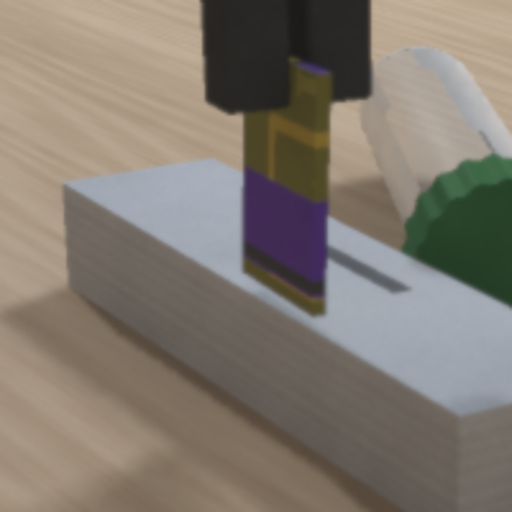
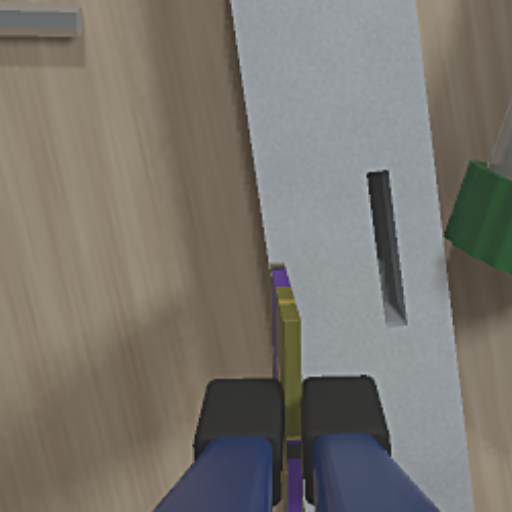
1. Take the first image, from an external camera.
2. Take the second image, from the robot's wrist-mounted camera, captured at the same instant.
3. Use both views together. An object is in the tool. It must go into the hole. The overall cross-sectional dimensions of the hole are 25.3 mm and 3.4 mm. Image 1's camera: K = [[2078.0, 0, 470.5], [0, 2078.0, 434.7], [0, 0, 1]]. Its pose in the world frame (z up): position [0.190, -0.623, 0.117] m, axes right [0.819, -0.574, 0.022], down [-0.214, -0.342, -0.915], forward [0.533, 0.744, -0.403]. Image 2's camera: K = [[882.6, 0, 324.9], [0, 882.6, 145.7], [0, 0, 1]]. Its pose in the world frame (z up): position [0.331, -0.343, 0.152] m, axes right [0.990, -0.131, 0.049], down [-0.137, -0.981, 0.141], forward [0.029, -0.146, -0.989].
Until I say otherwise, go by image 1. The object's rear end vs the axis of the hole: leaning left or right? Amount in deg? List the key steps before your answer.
Leading end at (282, 293)
20 mm back along its center line: (284, 148)
If it were straight, that would be at (280, 151)
The difference has a component of 4.5 px right
At about 7.57 px/mm, that's 4.5 / 7.57 = 0.6 mm
Its rear end leans asin(0.6 / 20) = 2° that way, so its leading end points left
Answer: 2° right
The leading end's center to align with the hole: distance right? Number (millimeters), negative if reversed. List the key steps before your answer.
Leading end at (282, 293), hole at (356, 266)
Gap along the axis ≈ 2.7 mm
Pushed straight in, it lands at (282, 312)
Its miss has a component of 73.7 px left
Scale that way ≈ 7.12 px/mm
Offset = 73.7 / 7.12 = 10.4 mm
Answer: 10.4
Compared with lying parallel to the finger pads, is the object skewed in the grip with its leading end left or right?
Left
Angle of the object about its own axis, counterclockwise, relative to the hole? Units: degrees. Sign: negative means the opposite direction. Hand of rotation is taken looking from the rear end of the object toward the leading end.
-7
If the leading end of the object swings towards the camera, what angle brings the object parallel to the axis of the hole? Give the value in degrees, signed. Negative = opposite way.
-5
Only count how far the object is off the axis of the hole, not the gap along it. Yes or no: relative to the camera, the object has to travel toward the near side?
No
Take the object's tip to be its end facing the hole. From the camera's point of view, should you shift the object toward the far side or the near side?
The far side
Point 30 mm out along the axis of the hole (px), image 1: (356, 62)
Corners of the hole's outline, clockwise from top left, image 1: (301, 244), (320, 240), (414, 289), (393, 293)
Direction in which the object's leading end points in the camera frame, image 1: [-0.05, 0.94, 0.33]
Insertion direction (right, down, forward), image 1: [-0.02, 0.92, 0.40]
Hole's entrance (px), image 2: (387, 250)
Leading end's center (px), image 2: (278, 339)
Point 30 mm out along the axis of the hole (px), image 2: (416, 313)
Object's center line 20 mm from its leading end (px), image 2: (287, 384)
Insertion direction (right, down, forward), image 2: [-0.05, -0.14, 0.99]
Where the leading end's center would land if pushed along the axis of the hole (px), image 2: (278, 333)
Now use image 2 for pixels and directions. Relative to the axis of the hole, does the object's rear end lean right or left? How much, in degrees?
4° right
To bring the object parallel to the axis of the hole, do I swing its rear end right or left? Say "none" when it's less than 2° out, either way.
Left
